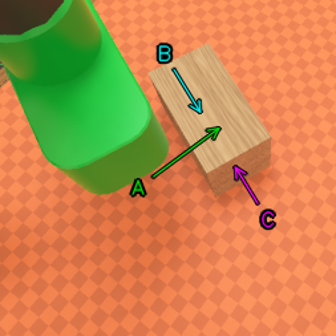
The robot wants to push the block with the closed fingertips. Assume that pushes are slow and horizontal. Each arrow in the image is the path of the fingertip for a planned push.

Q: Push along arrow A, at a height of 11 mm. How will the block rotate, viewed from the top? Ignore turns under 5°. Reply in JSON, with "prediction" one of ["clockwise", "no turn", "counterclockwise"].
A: {"prediction": "no turn"}
